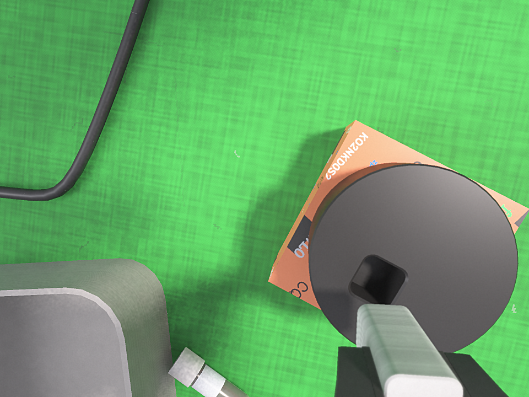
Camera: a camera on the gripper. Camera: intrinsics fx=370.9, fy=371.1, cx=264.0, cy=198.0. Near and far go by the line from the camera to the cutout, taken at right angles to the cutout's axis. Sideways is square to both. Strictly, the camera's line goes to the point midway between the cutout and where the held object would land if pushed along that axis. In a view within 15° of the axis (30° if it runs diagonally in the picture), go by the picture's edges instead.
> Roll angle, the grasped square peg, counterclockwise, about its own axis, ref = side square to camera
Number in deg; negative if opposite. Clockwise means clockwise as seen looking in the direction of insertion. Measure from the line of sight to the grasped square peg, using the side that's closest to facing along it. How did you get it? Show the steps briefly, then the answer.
Across its tip, its midline runs from (357, 327) to (407, 330)
Square to the camera, that would run from (360, 337) to (405, 319)
So it's rolled about 27° clockwise
Answer: -27

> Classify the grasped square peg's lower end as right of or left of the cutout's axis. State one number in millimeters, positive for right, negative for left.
-4.9

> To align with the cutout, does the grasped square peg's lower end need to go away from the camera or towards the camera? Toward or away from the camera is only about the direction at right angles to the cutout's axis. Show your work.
Tip at (382, 328), cutout at (378, 283)
Gap along the axis ≈ 19.8 mm
Pushed straight in, it lands at (370, 301)
Its miss has a component of 13.3 px away from the camera
Scale that way ≈ 2.99 px/mm
Offset = 13.3 / 2.99 = 4.4 mm
Answer: Towards

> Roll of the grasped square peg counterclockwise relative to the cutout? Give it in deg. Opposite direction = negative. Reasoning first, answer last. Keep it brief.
Across its tip, its midline runs from (357, 327) to (407, 330)
Matched to the cutout, that would run from (361, 317) to (404, 340)
So it's rolled about 26° counterclockwise
Answer: 26
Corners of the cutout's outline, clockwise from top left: (369, 253), (409, 274), (386, 312), (347, 291)
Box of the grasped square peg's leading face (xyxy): [356, 304, 408, 352]
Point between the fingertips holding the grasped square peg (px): (400, 358)
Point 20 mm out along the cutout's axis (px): (392, 307)
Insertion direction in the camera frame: [0.11, -0.11, 0.99]
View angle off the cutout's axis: 22°
